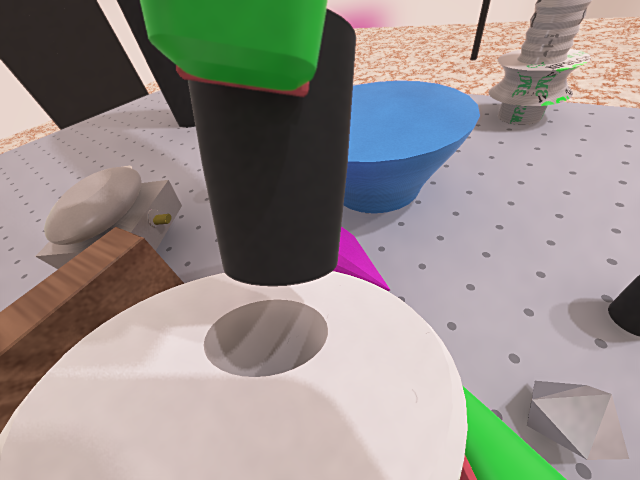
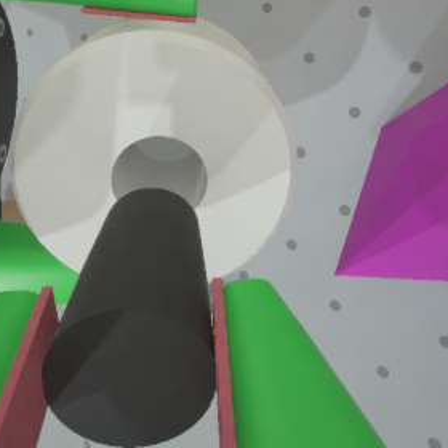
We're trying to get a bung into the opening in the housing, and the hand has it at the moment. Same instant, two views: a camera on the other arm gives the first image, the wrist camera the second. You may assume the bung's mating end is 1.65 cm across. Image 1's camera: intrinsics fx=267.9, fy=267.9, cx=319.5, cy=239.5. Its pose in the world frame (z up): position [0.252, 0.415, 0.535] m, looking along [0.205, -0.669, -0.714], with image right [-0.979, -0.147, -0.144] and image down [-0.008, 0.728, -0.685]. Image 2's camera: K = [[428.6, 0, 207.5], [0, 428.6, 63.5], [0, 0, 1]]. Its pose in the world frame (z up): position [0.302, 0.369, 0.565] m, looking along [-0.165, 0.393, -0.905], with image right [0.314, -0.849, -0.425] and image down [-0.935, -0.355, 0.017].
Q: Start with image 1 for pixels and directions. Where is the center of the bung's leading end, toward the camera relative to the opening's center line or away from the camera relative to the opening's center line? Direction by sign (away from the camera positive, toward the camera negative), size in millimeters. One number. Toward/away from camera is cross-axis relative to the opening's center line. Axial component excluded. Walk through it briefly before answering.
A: Image 1: leading end at (281, 260), opening at (268, 330)
Image 2: leading end at (152, 230), opening at (159, 181)
Let g be the gap along the axis, d the offset away from image 1's camera, and s the offset to the right in image 1
s ≈ 2.4 mm
In image 1 it looks 8.5 mm out along the axis: 0.82 g + 0.58 d - 0.02 s = 8.5
In image 2 it looks 0.0 mm across the axis (right is positive): 0.97 d + 0.22 s = 0.0
Solving: g = 10.8 mm, d = -0.5 mm
=> -0.5
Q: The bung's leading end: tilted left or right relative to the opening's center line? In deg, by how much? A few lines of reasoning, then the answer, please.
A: Leading end at (281, 260)
10 mm back along its center line: (278, 183)
If it were straight, that would be at (278, 183)
The difference has a component of 0.2 px right
At about 8.35 px/mm, that's 0.2 / 8.35 = 0.0 mm
Its tail end leans asin(0.0 / 10) = 0° that way
=> 0 degrees
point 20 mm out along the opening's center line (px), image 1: (258, 190)
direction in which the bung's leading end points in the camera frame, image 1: [0.00, 0.95, 0.30]
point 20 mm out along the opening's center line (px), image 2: (148, 256)
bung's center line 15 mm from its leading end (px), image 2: (141, 306)
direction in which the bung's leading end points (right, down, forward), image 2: [-0.04, -0.24, 0.97]
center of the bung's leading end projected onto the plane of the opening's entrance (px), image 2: (157, 193)
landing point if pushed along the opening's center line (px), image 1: (285, 330)
